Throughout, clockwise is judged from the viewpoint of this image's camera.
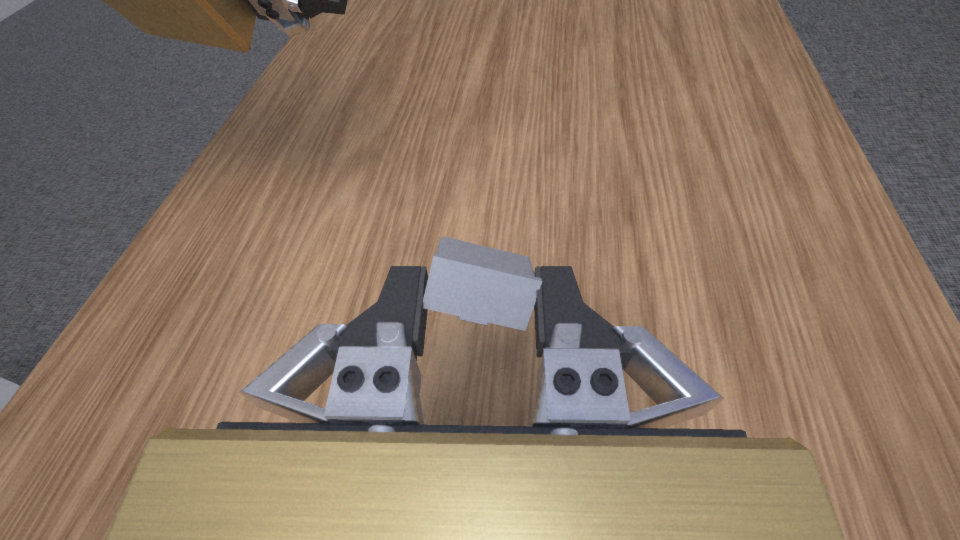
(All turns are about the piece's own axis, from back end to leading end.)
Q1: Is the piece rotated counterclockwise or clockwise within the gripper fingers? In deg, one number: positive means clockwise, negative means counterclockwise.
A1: 15
